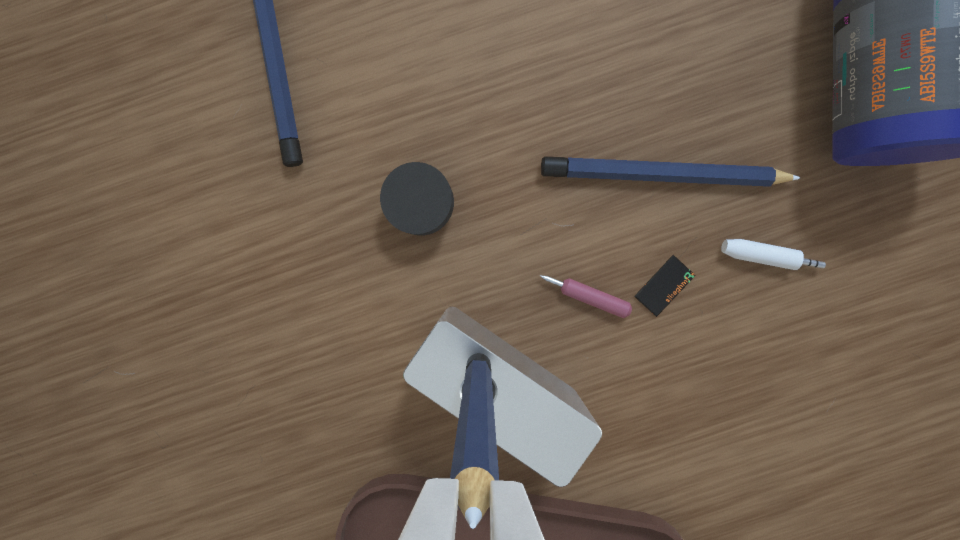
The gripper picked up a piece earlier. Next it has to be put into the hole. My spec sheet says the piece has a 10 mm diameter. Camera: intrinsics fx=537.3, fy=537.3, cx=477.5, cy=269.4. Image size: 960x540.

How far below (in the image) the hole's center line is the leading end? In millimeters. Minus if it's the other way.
-11.2
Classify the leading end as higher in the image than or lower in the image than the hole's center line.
Higher
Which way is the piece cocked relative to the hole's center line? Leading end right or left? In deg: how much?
Left, 0.2 degrees
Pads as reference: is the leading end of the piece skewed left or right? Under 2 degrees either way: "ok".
ok
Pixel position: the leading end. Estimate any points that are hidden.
(478, 364)
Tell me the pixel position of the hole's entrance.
(478, 391)
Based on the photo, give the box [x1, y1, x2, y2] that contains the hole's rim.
[461, 374, 495, 408]
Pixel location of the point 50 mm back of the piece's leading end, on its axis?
(477, 397)
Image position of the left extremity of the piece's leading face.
(469, 364)
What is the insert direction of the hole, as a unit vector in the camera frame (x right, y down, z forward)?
[0.01, -0.03, 1.00]
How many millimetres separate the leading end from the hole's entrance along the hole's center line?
Unclear from nearly end-on: probably 0 to 7 mm. A side view would help.
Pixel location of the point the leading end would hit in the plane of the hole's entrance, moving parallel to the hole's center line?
(478, 364)
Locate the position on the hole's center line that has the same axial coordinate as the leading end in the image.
(478, 391)
